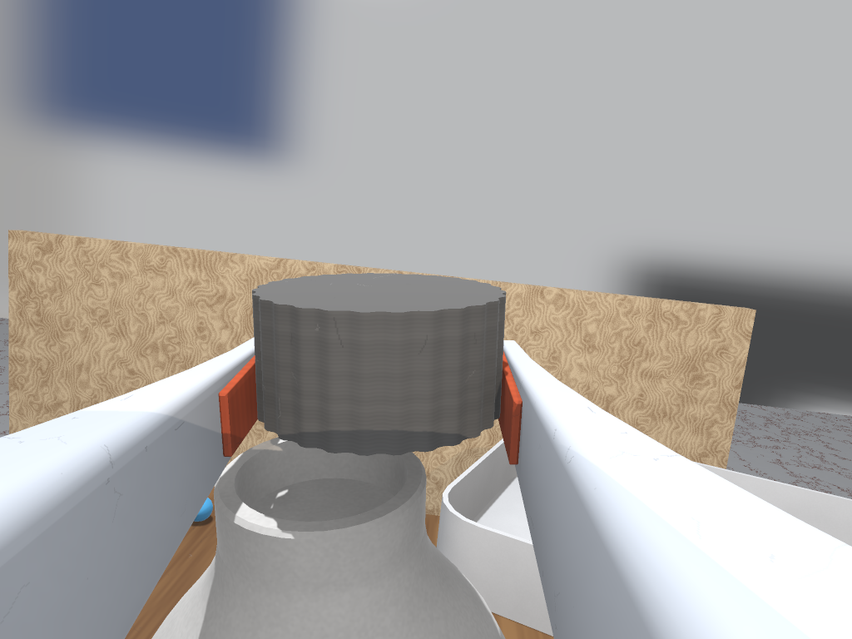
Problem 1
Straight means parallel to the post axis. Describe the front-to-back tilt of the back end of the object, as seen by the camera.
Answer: Leaning away from the camera
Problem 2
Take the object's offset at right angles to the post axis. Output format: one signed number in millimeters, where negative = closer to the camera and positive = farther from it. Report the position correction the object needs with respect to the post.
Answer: -3.3
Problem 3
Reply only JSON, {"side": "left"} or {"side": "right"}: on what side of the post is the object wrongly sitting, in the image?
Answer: {"side": "right"}
